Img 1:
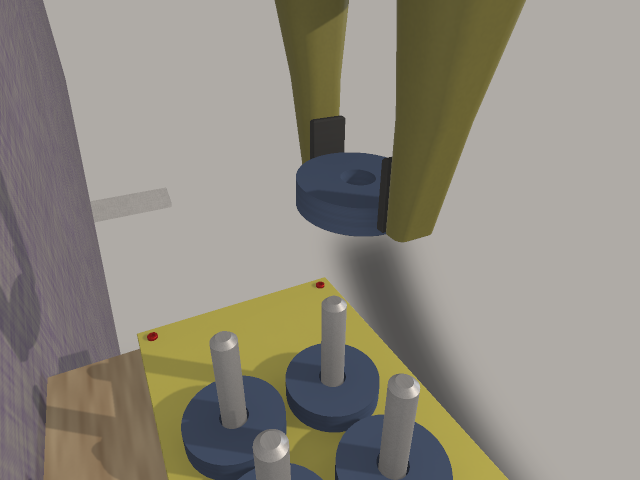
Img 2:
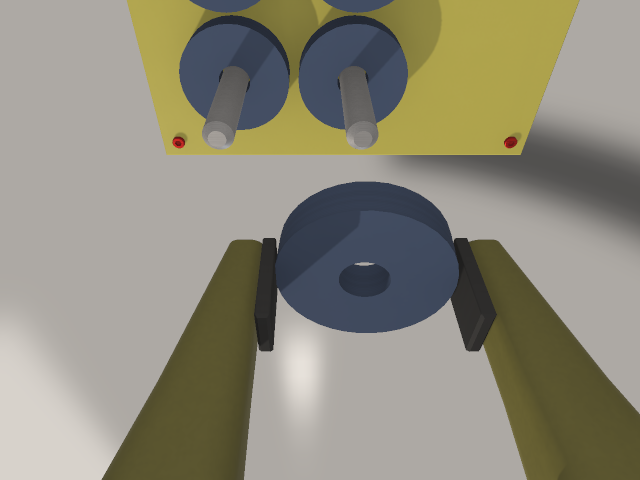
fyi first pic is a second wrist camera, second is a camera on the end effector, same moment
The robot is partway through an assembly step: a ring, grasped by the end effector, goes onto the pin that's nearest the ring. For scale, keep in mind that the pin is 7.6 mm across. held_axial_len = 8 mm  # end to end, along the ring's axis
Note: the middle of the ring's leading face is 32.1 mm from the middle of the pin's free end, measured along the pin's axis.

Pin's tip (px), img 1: (334, 300)
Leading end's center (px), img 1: (355, 203)
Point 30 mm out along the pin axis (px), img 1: (336, 210)
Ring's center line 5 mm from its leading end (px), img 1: (357, 186)
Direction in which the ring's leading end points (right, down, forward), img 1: [-0.03, 0.84, 0.55]
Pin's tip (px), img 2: (363, 139)
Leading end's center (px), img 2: (364, 249)
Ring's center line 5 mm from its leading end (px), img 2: (364, 268)
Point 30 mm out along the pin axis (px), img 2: (377, 224)
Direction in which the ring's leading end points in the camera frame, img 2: [0.08, -0.67, 0.74]
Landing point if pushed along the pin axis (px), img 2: (351, 155)
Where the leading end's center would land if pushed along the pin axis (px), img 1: (350, 300)

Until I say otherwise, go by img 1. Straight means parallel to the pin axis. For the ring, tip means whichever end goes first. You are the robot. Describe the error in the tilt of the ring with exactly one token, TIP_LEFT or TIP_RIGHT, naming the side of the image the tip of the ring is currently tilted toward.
TIP_LEFT

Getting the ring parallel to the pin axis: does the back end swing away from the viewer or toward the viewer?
Away

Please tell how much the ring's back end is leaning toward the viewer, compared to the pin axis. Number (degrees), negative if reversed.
4

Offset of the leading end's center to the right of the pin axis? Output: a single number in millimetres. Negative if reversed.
5

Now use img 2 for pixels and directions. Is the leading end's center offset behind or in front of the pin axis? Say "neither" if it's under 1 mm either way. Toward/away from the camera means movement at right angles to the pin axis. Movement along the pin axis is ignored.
Behind

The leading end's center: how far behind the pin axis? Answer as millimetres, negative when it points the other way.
4
